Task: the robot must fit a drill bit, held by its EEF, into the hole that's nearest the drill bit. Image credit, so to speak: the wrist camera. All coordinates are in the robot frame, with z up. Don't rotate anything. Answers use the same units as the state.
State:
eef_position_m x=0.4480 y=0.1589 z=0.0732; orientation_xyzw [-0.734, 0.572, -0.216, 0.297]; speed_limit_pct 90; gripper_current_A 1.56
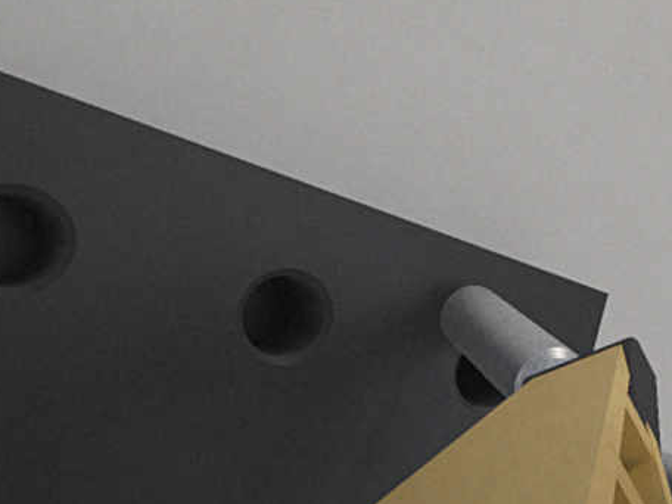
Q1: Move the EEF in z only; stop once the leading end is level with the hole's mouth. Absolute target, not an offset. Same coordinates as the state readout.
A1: x=0.4480 y=0.1589 z=0.0690
